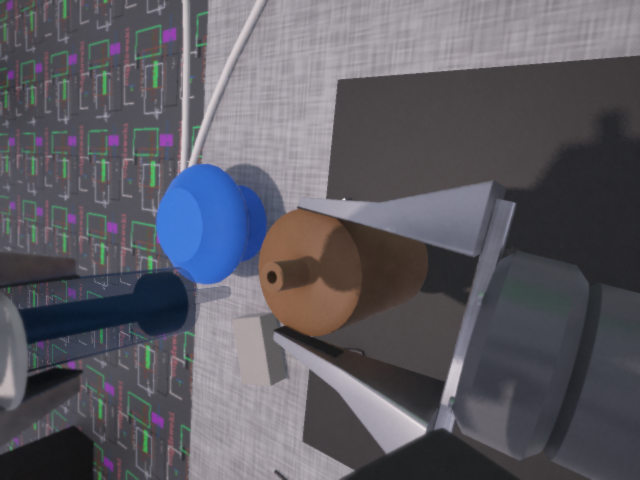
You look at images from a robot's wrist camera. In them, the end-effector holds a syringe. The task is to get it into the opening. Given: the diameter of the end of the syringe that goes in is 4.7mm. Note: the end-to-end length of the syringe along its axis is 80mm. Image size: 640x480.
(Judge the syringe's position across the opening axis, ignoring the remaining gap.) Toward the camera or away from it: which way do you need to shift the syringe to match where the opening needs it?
Away
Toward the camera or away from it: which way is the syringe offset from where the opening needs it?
Toward
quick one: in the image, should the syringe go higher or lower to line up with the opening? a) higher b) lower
a
